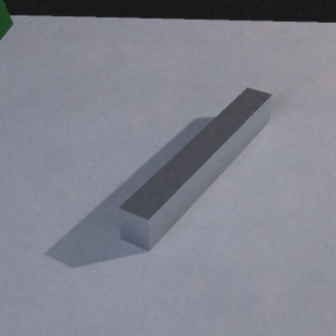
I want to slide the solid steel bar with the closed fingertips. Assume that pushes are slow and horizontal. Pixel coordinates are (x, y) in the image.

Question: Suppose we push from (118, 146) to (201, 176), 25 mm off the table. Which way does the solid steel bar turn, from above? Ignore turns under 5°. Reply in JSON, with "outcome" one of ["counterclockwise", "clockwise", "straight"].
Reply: {"outcome": "counterclockwise"}
